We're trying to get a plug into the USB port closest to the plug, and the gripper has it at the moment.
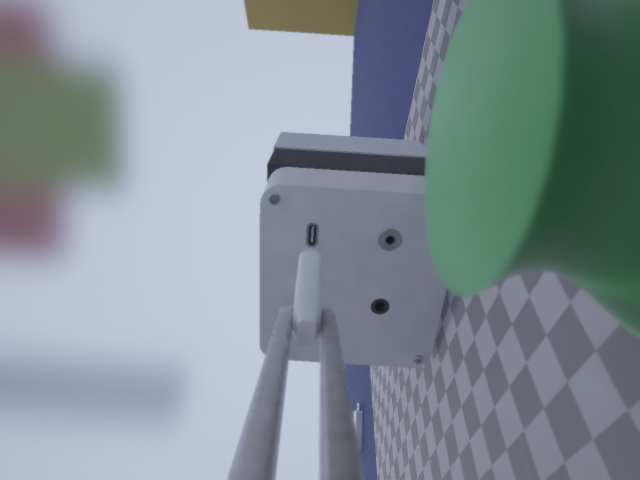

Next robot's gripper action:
It's lined up and straight, so slide it straight in.
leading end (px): (310, 257)
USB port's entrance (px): (312, 235)
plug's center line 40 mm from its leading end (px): (306, 329)
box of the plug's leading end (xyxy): [306, 246, 315, 268]
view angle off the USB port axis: 24°
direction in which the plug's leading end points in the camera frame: [0.02, -0.43, 0.90]
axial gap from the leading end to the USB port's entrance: 18.9 mm
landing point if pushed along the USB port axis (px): (312, 235)
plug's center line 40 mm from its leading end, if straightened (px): (306, 328)
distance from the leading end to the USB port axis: 0.0 mm
